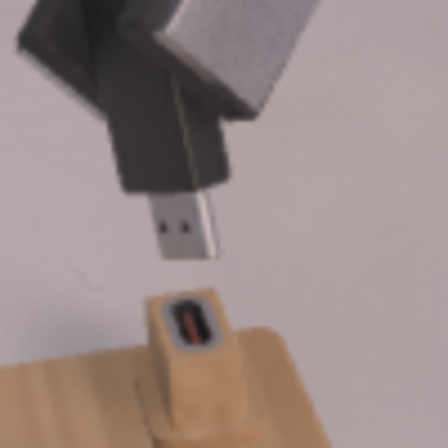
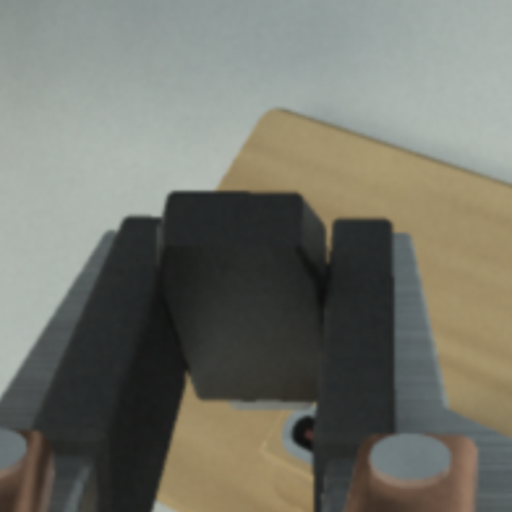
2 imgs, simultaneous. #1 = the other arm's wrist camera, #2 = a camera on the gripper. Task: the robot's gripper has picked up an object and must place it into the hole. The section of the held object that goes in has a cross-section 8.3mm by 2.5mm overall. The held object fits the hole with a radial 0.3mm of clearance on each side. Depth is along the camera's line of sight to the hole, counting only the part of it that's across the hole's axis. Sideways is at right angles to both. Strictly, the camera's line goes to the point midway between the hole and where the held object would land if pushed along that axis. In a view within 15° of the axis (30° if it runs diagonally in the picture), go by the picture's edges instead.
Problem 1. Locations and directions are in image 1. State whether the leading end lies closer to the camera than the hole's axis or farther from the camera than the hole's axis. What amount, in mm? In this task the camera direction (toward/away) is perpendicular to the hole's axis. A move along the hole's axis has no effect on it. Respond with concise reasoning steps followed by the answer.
Image 1: leading end at (191, 257), hole at (191, 323)
Image 2: leading end at (271, 397), hole at (329, 443)
Let g be the gap along the axis, d the offset away from image 1's camera, and s the offset to the right in image 1
s ≈ 0.4 mm
In image 1 it looks 6.4 mm out along the axis: 0.85 g + 0.53 d = 6.4
In image 2 it looks 6.7 mm out along the axis: 0.51 g - 0.86 d - 0.09 s = 6.7
Solving: g = 9.1 mm, d = -2.5 mm
Answer: Closer, 2.5 mm

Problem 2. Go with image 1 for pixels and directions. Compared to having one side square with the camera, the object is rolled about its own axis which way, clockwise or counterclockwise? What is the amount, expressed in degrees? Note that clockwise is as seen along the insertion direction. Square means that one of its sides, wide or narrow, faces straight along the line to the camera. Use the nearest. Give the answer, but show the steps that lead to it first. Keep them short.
Across its leading end, its midline runs from (181, 261) to (201, 254)
Square to the camera, that would run from (178, 260) to (204, 255)
So it's rolled about 35° counterclockwise
Answer: Counterclockwise, 35 deg

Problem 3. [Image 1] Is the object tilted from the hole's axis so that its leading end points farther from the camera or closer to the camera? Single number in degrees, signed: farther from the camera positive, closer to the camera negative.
-20

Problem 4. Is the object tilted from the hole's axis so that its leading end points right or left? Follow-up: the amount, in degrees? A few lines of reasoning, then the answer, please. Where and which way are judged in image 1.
Leading end at (191, 257)
10 mm back along its center line: (170, 157)
If it were straight, that would be at (185, 166)
The difference has a component of 14.6 px left
At about 10.47 px/mm, that's 14.6 / 10.47 = 1.4 mm
Its tail end leans asin(1.4 / 10) = 8° that way, so its leading end points right
Answer: Right, 8 deg

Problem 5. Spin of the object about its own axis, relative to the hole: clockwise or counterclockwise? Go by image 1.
Counterclockwise
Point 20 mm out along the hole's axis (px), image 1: (179, 145)
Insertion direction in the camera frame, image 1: [0.06, 0.84, 0.53]
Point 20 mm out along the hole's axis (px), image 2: (242, 359)
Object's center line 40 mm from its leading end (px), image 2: (234, 223)
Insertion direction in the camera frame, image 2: [0.36, 0.59, 0.72]
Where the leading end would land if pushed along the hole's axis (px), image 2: (308, 433)
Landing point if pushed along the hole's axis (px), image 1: (196, 336)
